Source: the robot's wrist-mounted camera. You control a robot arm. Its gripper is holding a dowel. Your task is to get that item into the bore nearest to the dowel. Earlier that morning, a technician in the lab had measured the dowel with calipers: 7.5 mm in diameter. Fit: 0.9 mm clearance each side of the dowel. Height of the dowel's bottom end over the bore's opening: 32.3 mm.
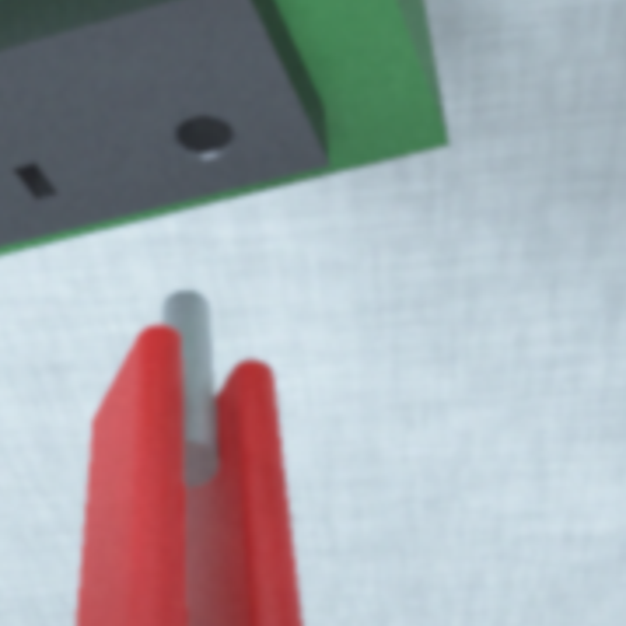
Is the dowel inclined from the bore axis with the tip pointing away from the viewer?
Yes
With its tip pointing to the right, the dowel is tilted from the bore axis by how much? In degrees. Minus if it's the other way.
-1
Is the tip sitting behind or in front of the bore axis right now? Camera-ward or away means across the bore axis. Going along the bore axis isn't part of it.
Behind
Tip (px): (186, 310)
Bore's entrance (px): (204, 137)
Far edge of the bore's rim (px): (204, 156)
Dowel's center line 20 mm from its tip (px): (187, 395)
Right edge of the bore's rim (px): (232, 137)
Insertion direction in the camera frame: [-0.01, -0.74, 0.67]
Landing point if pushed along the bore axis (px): (187, 148)
